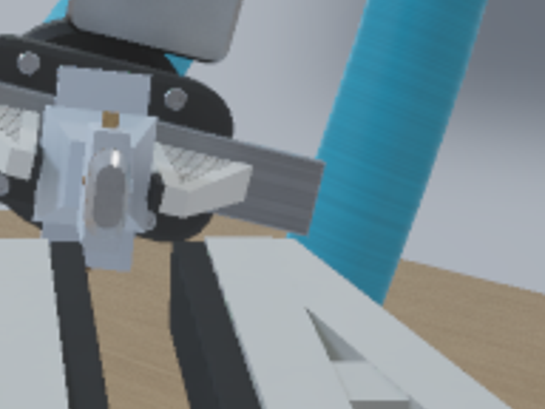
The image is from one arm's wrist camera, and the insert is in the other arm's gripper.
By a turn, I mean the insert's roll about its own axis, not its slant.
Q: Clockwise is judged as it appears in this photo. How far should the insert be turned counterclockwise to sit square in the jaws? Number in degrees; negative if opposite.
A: -8
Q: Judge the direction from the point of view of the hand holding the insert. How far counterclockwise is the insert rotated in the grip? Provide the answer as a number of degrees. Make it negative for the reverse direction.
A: -8
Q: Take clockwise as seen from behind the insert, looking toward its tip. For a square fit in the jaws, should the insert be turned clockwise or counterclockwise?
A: counterclockwise
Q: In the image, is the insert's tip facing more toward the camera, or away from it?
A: toward
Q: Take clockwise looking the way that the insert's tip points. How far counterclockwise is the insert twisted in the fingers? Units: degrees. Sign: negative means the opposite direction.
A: -8
